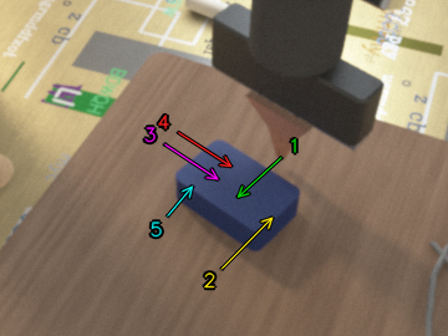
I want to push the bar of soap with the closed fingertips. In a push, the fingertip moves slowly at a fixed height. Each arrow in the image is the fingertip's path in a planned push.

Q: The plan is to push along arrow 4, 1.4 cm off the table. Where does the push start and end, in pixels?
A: From (178, 132) to (230, 166)

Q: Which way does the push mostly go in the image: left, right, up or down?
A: right

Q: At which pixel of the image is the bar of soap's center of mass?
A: (236, 194)

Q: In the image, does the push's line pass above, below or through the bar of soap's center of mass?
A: Above it

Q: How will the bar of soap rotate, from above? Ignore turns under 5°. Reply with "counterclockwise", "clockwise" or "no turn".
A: clockwise
